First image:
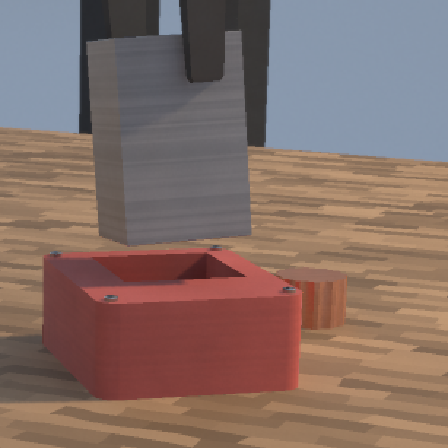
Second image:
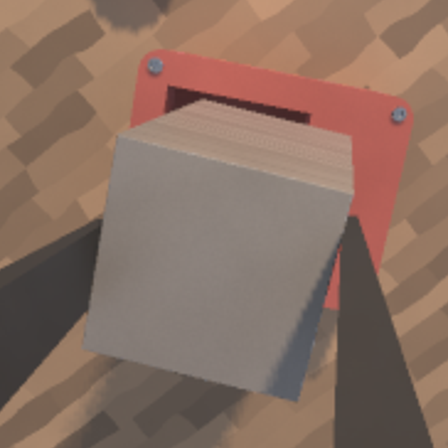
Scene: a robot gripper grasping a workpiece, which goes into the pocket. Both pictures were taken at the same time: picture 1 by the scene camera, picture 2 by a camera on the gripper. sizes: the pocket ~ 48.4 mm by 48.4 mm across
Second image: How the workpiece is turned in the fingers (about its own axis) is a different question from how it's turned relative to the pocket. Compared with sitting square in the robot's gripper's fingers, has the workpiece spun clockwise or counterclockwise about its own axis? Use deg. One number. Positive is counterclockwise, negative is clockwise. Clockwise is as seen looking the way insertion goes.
-16
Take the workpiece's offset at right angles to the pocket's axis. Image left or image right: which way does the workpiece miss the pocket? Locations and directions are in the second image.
Image right
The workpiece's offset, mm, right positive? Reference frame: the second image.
11.4 mm
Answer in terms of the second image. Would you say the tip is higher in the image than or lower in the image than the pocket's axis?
lower
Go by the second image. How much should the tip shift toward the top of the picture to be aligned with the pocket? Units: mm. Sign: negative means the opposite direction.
4.0
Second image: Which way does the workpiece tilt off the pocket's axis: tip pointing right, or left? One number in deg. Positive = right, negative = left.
7
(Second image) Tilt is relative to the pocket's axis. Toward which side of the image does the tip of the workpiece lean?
Right
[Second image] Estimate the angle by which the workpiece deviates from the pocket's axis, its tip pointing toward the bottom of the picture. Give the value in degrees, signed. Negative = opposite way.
-2
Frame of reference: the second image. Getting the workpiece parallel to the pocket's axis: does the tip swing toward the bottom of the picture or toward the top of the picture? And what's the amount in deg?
2° down
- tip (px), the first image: (173, 236)
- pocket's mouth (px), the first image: (167, 266)
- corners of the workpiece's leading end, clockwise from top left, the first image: (99, 236), (215, 226), (251, 235), (127, 246)
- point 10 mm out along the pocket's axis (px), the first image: (168, 241)
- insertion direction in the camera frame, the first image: [-0.01, 0.97, 0.25]
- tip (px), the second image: (260, 189)
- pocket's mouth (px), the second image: (227, 169)
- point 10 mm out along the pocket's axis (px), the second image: (225, 174)
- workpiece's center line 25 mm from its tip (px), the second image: (248, 209)
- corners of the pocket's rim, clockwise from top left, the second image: (167, 85), (311, 113), (284, 249), (146, 225)
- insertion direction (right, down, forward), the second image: [-0.06, -0.20, 0.98]
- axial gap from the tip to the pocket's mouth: 14.4 mm
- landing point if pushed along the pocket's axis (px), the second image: (261, 181)
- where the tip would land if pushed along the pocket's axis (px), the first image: (172, 273)
